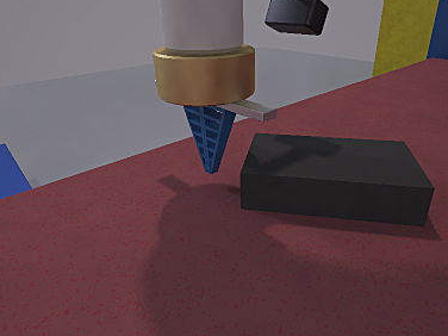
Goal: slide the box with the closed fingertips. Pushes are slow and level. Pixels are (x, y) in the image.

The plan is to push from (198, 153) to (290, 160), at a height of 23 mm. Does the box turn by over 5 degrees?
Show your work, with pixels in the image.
In the image, it goes mostly right.
The center of mass is at (327, 173). Projected to the push's height, it's at (328, 163).
The push's line passes through the center of mass.
Pushing right, through the center of mass, slides it with almost no turn.
Answer: No
